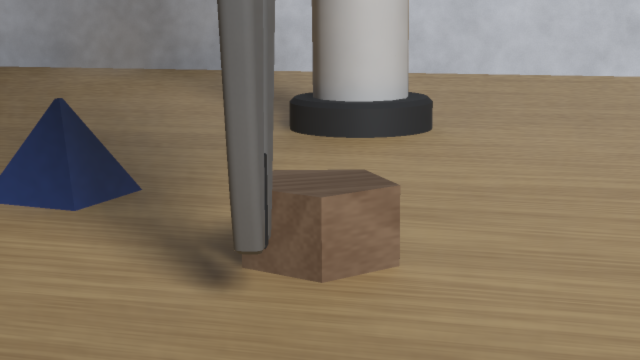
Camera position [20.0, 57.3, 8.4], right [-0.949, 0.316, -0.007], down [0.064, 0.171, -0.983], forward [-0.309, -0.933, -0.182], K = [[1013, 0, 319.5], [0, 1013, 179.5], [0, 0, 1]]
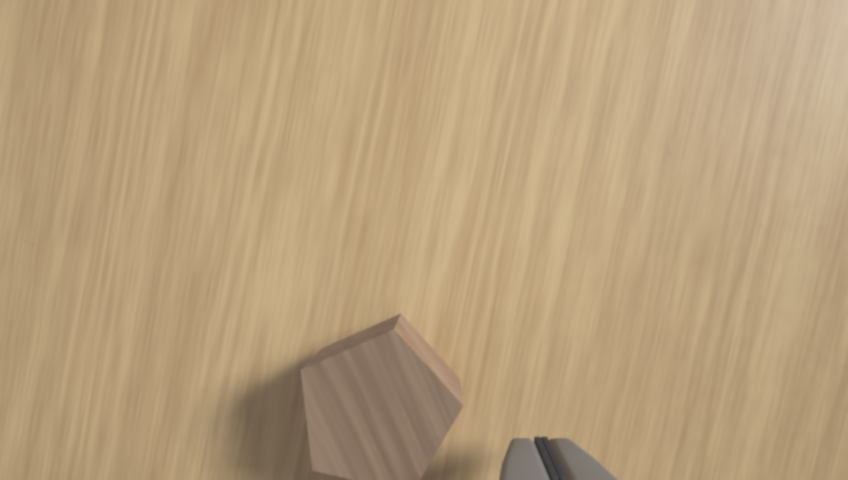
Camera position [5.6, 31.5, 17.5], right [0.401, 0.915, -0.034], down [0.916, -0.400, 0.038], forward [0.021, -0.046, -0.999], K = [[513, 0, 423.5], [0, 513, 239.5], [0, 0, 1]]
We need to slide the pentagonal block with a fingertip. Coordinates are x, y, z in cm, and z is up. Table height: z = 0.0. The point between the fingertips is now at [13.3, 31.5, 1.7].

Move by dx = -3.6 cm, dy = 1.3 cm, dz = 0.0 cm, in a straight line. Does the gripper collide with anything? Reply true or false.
false

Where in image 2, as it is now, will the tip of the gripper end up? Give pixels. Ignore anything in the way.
[533, 325]

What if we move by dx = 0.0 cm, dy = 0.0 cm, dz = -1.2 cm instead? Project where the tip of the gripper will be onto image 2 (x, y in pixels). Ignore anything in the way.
[533, 432]
